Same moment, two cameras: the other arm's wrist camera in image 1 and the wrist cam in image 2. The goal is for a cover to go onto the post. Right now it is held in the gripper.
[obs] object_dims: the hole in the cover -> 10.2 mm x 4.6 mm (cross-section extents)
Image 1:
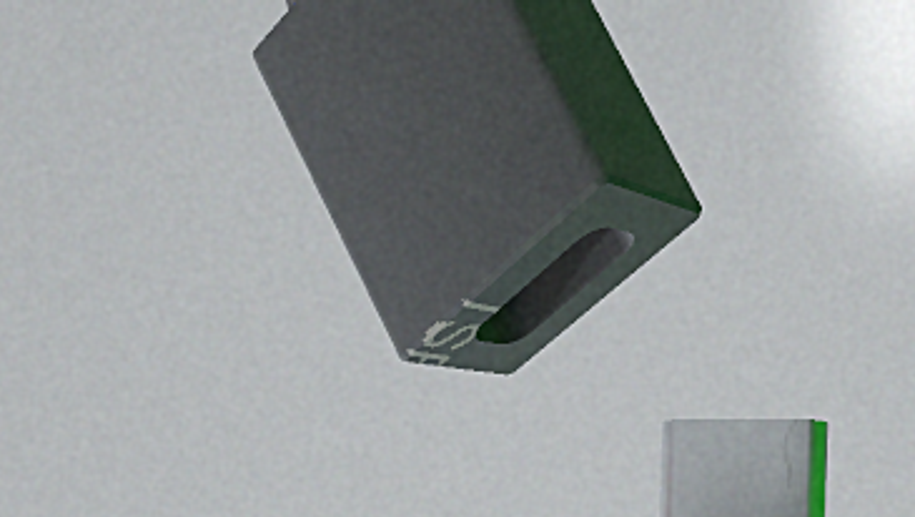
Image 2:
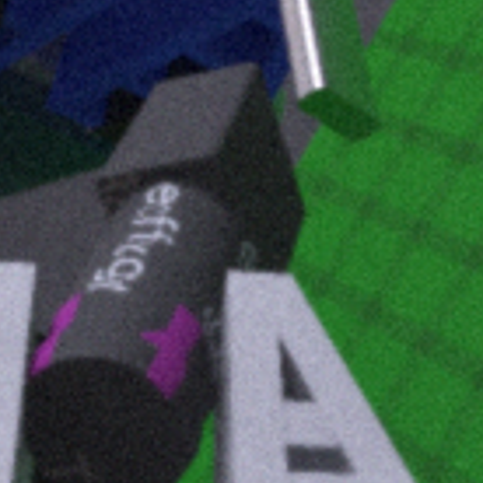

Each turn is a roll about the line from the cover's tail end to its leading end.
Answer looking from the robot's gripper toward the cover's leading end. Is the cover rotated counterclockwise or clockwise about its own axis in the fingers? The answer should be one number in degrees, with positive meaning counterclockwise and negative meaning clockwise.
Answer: +21.0
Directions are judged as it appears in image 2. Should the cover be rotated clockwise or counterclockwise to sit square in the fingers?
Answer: Clockwise
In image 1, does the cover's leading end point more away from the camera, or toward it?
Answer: Toward
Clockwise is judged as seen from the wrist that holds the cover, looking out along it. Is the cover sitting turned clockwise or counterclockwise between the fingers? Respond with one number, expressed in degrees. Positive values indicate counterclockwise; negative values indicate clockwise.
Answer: +21.0
